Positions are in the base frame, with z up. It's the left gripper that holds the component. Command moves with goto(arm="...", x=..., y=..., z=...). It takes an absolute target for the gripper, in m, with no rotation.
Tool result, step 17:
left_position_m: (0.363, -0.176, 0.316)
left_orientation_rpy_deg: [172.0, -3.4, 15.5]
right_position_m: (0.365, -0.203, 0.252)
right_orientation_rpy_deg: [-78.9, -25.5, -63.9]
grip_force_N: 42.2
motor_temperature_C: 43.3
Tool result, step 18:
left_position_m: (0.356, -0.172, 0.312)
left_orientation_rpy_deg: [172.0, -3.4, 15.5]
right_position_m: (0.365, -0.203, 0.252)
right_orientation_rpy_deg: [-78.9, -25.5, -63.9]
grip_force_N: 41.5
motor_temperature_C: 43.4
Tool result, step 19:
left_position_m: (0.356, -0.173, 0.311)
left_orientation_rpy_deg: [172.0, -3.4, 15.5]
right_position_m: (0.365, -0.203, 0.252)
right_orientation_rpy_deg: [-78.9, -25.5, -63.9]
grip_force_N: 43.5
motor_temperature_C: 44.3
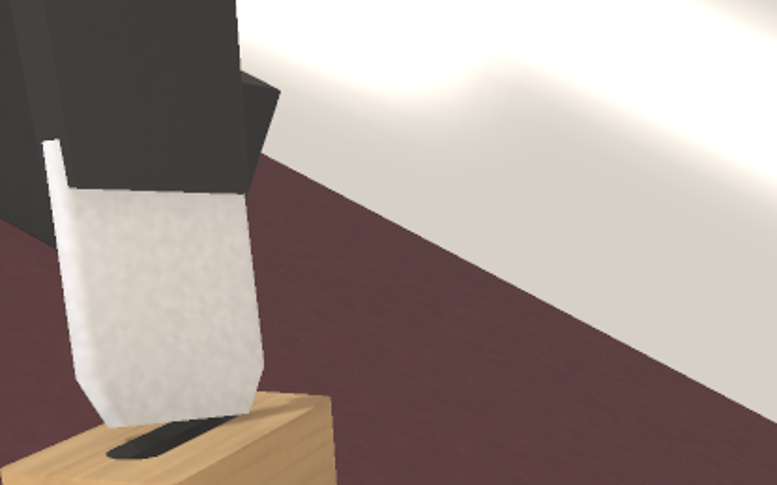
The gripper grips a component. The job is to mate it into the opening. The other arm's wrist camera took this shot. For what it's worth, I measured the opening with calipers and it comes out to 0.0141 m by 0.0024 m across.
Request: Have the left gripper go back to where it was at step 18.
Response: goto(arm="left", x=0.356, y=-0.172, z=0.312)
